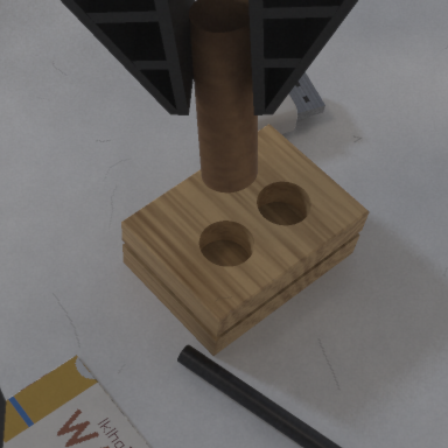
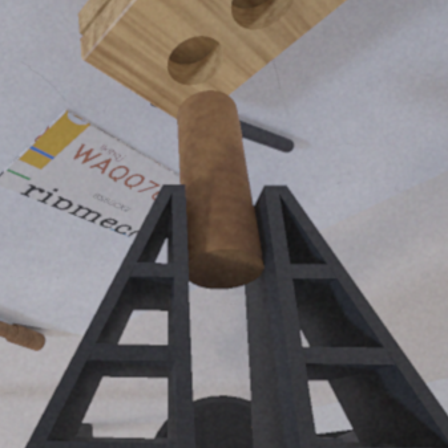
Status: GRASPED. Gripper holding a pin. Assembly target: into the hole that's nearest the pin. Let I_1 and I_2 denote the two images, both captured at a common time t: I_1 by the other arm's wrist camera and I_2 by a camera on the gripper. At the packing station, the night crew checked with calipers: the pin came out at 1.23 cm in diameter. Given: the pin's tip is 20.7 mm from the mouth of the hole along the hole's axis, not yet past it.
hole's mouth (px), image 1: (226, 243)
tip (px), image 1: (229, 172)
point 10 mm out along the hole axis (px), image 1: (230, 216)
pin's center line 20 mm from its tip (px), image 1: (226, 93)
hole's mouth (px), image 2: (195, 62)
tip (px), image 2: (207, 116)
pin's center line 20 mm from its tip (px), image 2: (214, 189)
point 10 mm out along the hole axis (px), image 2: (203, 91)
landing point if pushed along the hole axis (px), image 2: (189, 50)
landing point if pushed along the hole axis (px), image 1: (221, 231)

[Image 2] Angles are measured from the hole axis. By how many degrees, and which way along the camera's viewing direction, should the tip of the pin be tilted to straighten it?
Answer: 8° toward the camera

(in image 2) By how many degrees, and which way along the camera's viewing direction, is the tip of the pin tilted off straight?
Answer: 8° away from the camera

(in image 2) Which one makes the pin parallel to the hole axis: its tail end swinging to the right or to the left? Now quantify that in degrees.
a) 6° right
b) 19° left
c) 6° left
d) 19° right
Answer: a

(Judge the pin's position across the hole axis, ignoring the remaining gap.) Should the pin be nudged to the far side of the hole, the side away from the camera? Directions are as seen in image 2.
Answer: Yes

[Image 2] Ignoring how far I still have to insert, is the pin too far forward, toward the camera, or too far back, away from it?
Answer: It's too far forward.

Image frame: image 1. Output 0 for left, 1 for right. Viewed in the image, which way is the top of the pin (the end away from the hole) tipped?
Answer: 0

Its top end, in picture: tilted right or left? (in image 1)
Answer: left

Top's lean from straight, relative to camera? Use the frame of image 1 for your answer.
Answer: 5° away from the camera.

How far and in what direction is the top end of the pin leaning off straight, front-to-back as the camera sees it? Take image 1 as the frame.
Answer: 5° away from the camera
